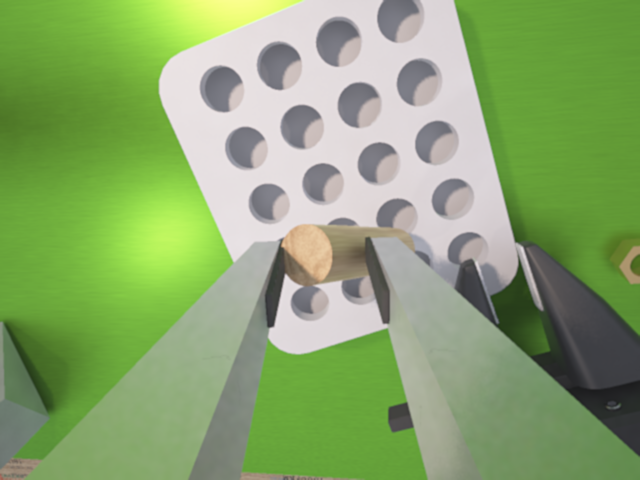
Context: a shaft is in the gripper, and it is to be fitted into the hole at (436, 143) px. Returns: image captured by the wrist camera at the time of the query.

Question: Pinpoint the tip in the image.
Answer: [394, 249]

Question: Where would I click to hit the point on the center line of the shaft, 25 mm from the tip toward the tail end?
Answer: [366, 251]

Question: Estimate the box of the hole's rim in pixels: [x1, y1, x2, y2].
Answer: [414, 120, 458, 165]

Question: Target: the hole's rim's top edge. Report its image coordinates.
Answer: [438, 120]

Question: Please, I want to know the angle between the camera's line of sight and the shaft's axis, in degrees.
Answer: 23

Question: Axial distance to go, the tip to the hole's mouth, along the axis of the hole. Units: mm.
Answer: Hard to tell when looking along the axis: roughly 10 to 30 mm. A look from the side would help.

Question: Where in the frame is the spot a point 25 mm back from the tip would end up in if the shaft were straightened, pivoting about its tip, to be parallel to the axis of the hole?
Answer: [403, 271]

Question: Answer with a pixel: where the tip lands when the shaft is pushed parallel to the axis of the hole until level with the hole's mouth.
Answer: [389, 239]

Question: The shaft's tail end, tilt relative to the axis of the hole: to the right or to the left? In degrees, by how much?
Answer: 30° left

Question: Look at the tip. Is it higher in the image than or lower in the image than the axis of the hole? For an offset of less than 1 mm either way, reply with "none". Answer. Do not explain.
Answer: lower

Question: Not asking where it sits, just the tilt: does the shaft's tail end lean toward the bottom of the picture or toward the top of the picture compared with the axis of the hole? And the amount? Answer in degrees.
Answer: 14° up

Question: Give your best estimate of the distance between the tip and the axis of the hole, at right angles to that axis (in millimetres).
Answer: 44.3
